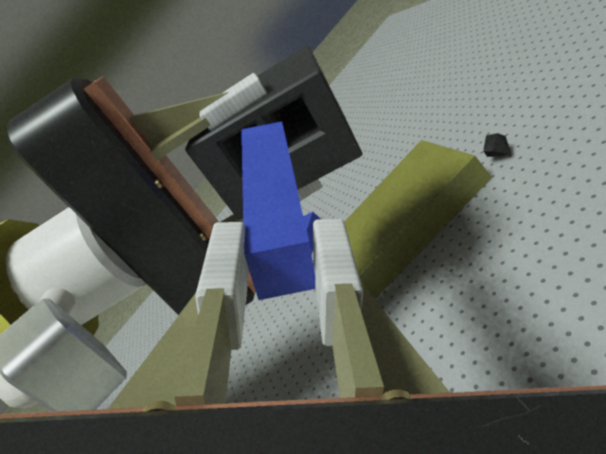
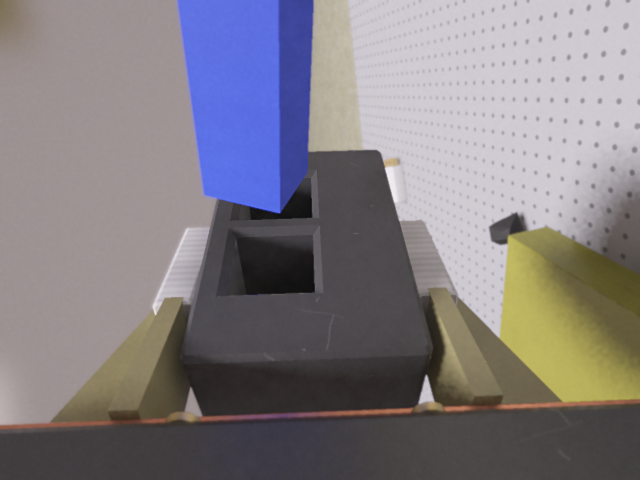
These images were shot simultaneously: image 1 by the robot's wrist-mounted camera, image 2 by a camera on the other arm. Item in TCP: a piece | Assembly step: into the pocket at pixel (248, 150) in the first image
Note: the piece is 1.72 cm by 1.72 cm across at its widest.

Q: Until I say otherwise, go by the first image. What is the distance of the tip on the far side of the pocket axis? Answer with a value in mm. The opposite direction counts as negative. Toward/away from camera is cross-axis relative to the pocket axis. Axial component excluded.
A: -9
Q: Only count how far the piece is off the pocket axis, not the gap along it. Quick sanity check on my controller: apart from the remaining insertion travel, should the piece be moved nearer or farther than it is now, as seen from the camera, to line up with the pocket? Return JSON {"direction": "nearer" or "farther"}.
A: {"direction": "farther"}
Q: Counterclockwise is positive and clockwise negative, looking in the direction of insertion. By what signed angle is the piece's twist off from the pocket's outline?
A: -19.8°
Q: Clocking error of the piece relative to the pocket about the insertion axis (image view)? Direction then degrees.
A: CW 19.8 deg
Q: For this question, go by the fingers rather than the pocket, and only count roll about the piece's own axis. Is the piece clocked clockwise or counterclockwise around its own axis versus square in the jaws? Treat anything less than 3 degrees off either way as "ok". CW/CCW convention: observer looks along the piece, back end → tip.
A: counterclockwise
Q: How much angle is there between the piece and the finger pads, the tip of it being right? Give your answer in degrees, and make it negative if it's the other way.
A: -4.2
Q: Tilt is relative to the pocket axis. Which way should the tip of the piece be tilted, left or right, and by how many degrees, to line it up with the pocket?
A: Right, 3.6 degrees
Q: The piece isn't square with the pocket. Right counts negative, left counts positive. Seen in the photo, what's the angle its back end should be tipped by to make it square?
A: 3.6°
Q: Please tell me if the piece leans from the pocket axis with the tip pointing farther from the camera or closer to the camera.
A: closer
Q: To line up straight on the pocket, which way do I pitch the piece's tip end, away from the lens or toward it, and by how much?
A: Away from the lens, 2.2°
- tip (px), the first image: [265, 144]
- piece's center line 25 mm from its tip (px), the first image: [269, 170]
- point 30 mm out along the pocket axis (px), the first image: [245, 178]
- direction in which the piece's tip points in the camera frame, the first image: [-0.12, -0.57, 0.81]
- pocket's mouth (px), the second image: [272, 257]
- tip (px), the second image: [258, 183]
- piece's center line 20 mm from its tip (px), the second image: [254, 95]
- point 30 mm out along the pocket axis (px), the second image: [257, 134]
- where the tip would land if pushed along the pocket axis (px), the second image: [263, 225]
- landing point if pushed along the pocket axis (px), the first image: [266, 134]
